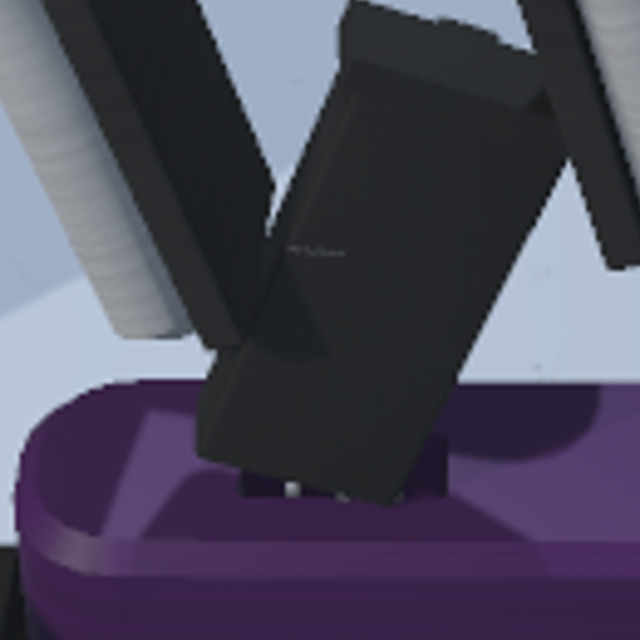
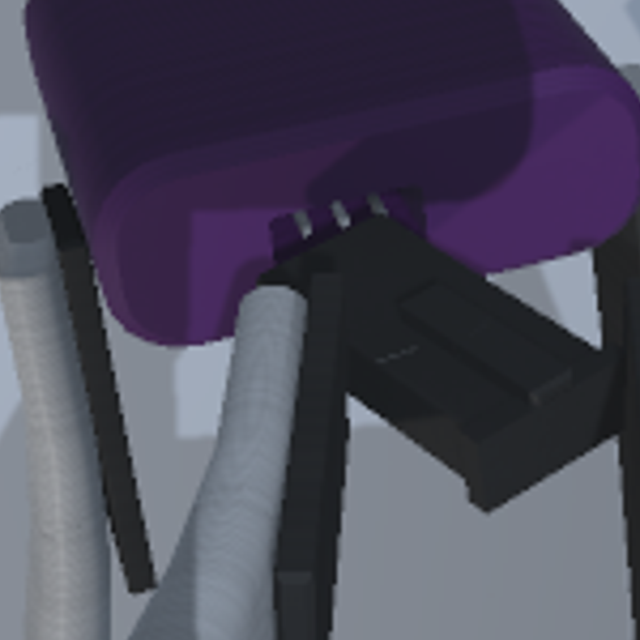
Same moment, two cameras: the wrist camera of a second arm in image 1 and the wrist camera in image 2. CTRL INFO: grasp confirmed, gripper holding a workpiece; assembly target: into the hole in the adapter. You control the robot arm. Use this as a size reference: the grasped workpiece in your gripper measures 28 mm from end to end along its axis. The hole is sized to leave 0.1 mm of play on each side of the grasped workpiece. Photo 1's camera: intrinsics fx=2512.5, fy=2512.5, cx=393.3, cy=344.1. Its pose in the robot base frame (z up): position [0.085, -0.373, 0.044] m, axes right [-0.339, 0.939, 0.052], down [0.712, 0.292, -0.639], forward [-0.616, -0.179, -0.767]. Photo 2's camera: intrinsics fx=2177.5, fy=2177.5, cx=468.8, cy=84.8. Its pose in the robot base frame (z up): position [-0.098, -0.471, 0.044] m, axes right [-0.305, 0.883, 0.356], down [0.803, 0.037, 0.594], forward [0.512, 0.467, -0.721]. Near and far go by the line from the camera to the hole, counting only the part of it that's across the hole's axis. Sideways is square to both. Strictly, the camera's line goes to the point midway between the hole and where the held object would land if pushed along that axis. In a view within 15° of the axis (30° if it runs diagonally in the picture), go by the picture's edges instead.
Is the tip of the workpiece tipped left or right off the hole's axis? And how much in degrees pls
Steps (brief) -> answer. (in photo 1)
Tip at (293, 454)
20 mm back along its center line: (419, 184)
If it were straight, that would be at (286, 164)
The difference has a component of 133.4 px right
At about 18.98 px/mm, that's 133.4 / 18.98 = 7.0 mm
Its back end leans asin(7.0 / 20) = 20° that way, so its tip points left
So: Left, 20°

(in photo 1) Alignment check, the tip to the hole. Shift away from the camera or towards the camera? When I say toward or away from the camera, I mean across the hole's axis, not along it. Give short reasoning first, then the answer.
Photo 1: tip at (293, 454), hole at (343, 465)
Photo 2: tip at (323, 272), hole at (349, 232)
Let g be the gap along the axis, d the offset away from photo 1's camera, and s the offset to the right in photo 1
s ≈ -2.9 mm
In photo 1 it looks 0.7 mm out along the axis: 0.76 g + 0.65 d + 0.01 s = 0.7
In photo 2 it looks 1.7 mm out along the axis: 0.55 g - 0.81 d + 0.22 s = 1.7
Solving: g = 2.2 mm, d = -1.4 mm
So: Away

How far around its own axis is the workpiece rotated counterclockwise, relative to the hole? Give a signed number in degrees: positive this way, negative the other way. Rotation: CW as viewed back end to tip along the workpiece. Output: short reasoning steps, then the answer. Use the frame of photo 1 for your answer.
Across its tip, its midline runs from (193, 428) to (391, 480)
Matched to the hole, that would run from (194, 426) to (391, 482)
So it's rolled about 2° counterclockwise
So: +2

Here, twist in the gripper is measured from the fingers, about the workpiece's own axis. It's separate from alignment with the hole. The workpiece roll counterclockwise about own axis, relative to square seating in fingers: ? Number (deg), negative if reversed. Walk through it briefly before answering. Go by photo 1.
Across its tip, its midline runs from (193, 428) to (391, 480)
Square in the fingers, that would run from (195, 418) to (390, 490)
So it's rolled about 9° counterclockwise
So: +9
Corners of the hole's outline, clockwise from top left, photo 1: (240, 433), (447, 434), (449, 498), (236, 498)
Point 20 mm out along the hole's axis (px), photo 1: (340, 182)
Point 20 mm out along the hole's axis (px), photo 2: (423, 372)
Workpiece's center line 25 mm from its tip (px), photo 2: (532, 413)
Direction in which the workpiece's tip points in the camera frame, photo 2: [-0.62, -0.32, 0.72]
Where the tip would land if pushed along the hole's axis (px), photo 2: (316, 257)
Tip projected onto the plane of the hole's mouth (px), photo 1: (294, 483)
